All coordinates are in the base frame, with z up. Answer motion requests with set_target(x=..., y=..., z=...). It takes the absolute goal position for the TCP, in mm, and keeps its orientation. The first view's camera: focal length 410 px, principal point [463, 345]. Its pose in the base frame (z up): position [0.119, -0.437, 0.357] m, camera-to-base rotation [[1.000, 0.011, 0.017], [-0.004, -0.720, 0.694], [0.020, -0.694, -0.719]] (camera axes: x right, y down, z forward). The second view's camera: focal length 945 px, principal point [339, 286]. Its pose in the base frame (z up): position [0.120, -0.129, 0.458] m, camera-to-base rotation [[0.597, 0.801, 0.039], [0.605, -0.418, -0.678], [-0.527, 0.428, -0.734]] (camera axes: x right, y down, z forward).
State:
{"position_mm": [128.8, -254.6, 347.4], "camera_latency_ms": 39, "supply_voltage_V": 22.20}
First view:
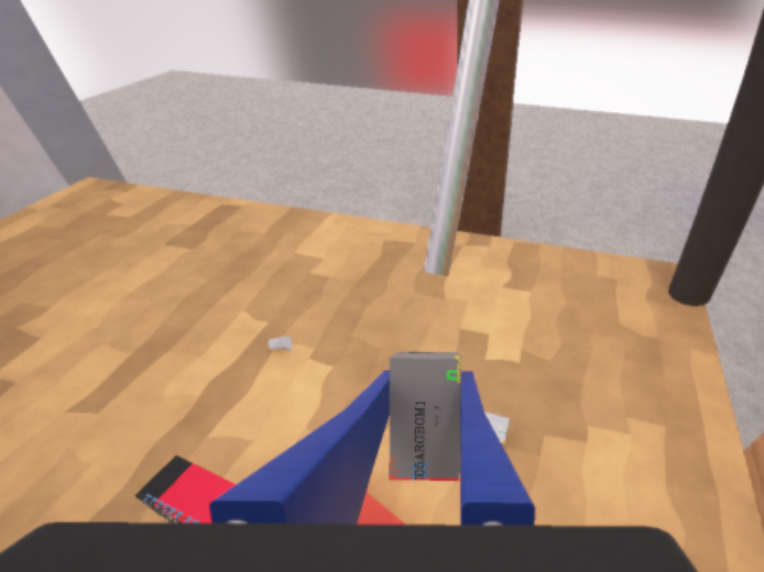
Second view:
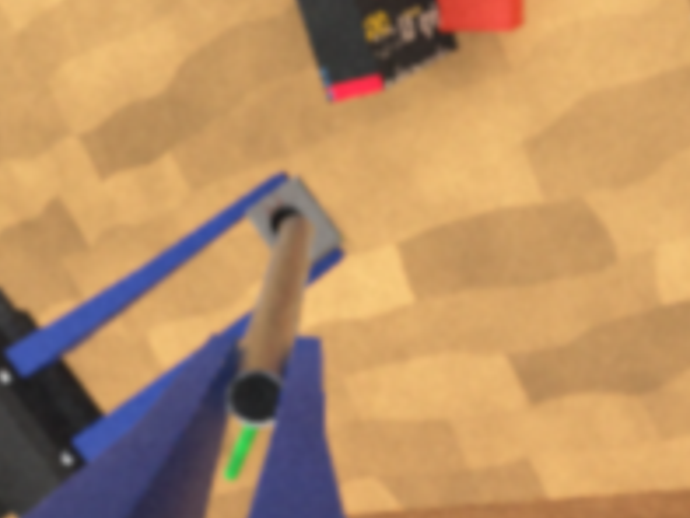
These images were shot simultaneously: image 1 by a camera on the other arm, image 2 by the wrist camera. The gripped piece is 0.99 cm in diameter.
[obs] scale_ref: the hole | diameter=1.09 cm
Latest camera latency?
39 ms

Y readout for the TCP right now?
-254.6 mm
